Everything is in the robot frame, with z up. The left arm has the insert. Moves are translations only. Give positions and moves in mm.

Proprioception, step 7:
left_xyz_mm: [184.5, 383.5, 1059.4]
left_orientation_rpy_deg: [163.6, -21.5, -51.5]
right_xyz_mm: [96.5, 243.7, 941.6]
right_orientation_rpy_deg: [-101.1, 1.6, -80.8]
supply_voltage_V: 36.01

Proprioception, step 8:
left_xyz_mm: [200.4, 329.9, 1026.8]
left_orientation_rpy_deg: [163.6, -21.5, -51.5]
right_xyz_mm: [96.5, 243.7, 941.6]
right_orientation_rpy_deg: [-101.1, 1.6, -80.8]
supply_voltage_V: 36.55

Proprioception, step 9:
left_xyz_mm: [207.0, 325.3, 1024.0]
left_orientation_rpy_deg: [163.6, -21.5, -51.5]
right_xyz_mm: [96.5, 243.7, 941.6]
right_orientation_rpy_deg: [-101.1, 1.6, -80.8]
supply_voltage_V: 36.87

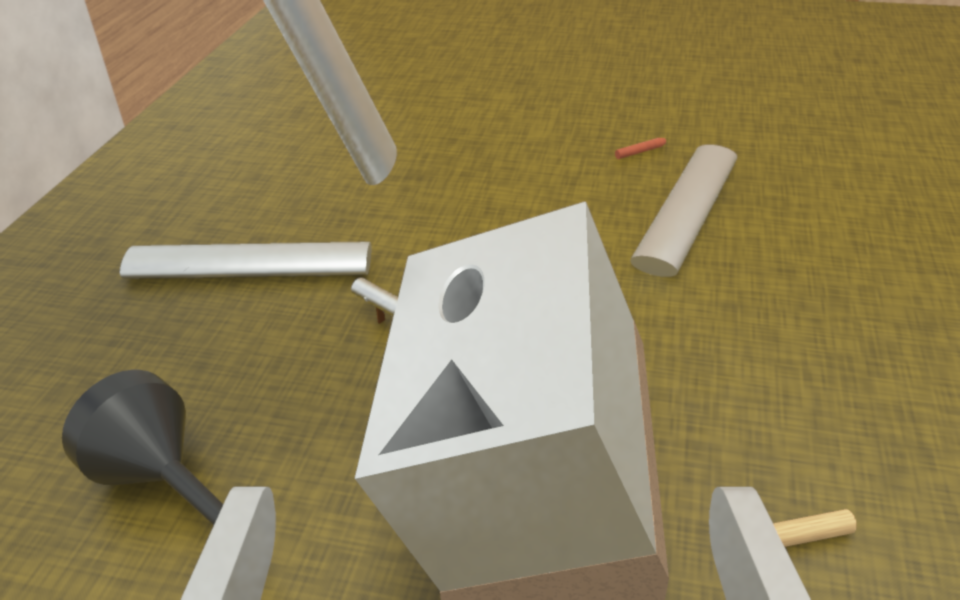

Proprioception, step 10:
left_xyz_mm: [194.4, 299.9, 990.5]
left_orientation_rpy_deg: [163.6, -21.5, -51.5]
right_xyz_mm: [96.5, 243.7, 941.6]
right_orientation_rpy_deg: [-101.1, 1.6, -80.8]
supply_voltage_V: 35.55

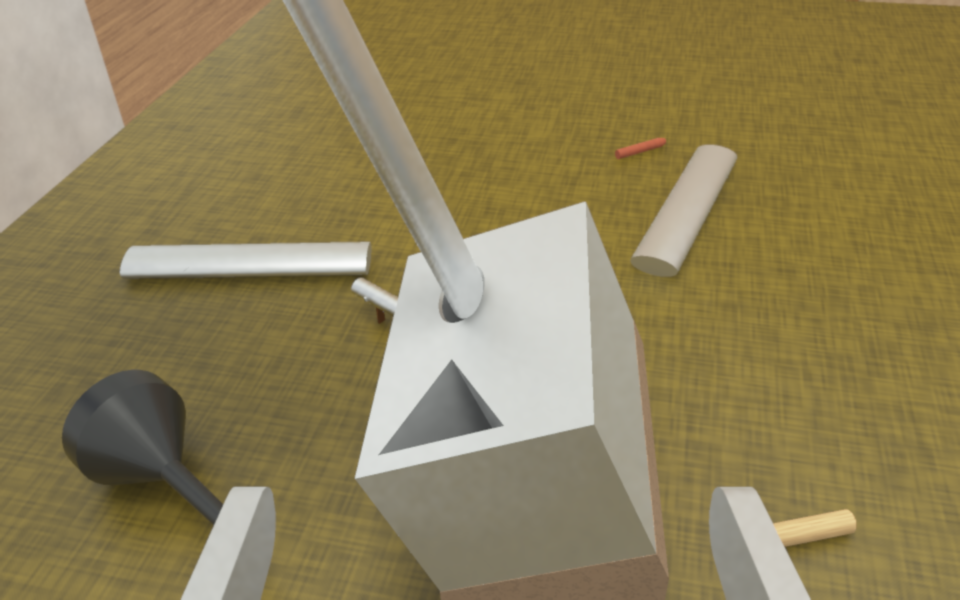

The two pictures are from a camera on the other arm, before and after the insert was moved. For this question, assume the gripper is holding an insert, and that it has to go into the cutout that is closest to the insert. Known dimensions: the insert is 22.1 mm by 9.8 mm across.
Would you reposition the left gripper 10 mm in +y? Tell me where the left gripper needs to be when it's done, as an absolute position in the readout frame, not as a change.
[194.4, 309.9, 990.5]
